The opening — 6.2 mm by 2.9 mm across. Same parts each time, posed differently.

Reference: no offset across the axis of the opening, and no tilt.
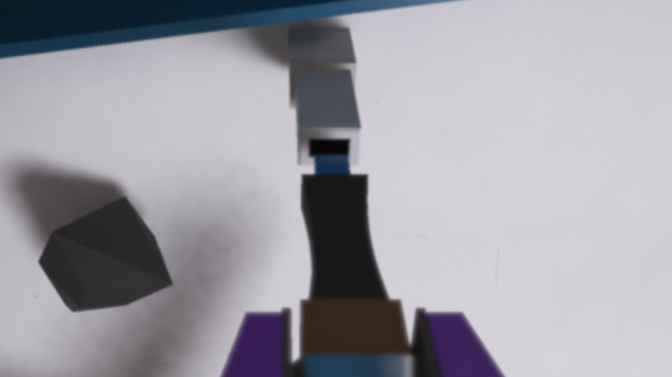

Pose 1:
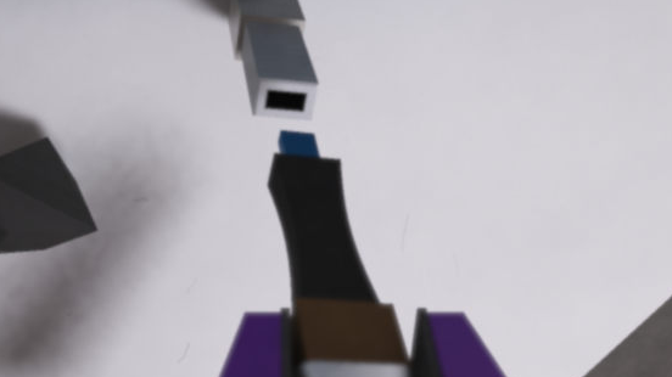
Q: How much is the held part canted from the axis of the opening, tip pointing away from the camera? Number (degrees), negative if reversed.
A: -3.1

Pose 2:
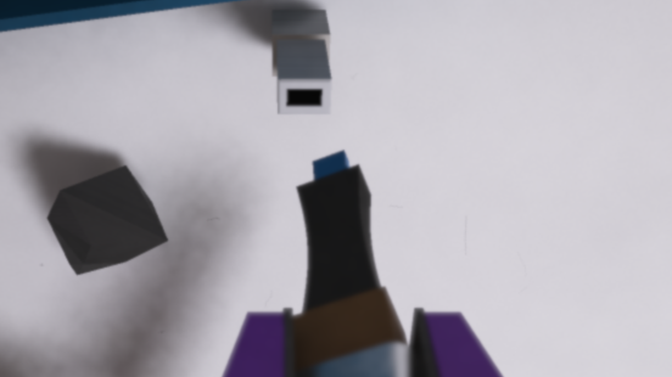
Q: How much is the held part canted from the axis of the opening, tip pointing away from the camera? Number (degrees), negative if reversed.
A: -3.2

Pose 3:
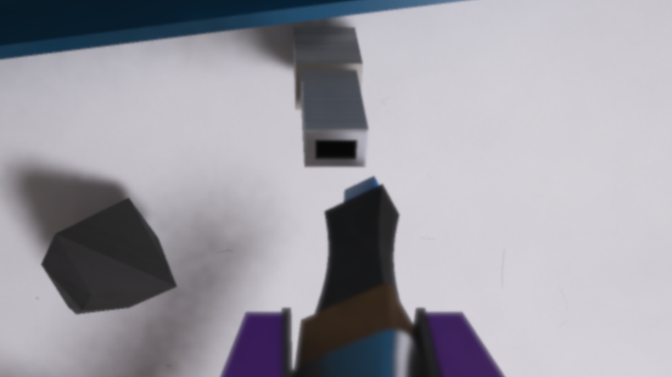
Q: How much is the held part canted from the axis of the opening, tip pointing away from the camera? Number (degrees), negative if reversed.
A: 7.4

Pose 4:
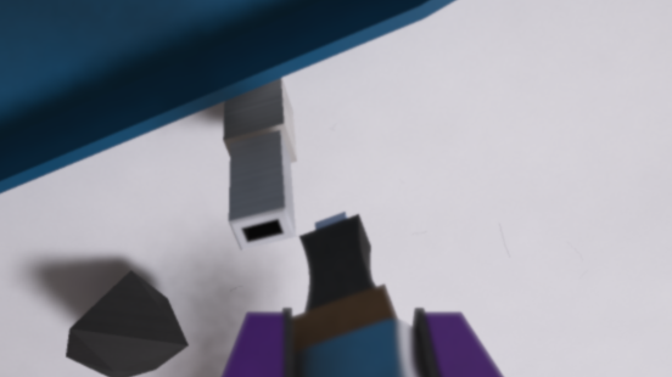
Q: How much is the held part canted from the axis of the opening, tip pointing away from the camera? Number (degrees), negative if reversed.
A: 20.8

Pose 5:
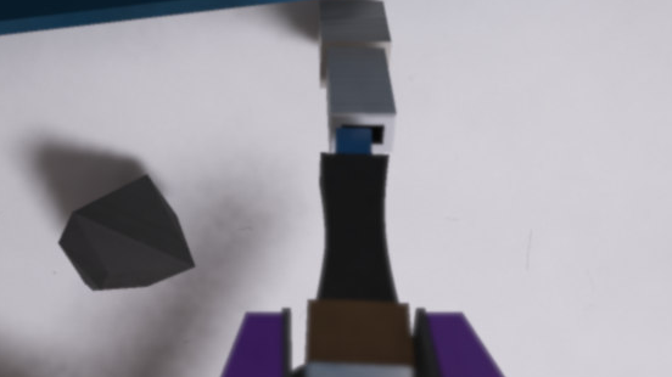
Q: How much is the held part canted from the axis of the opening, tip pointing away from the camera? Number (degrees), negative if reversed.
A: -3.4
